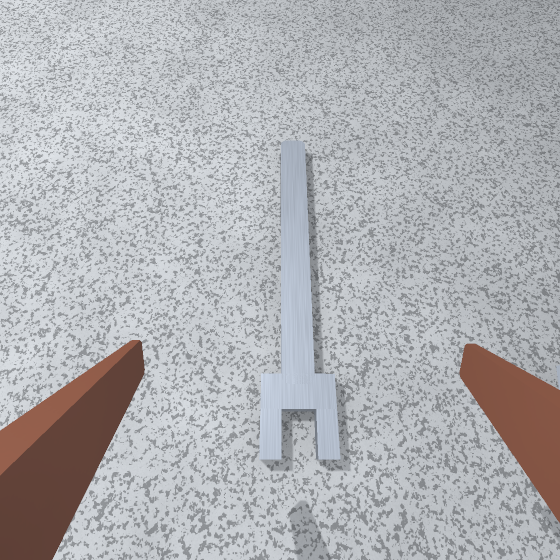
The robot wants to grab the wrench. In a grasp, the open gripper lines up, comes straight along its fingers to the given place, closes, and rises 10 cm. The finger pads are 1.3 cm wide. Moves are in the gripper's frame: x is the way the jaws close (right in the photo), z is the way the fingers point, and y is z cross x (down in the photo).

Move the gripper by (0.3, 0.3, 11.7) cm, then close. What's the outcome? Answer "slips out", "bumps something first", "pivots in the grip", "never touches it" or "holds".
holds

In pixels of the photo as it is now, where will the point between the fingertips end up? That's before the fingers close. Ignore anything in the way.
(294, 268)

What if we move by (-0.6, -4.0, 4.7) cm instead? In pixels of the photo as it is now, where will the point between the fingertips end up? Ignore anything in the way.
(285, 214)

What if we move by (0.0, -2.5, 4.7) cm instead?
(297, 250)
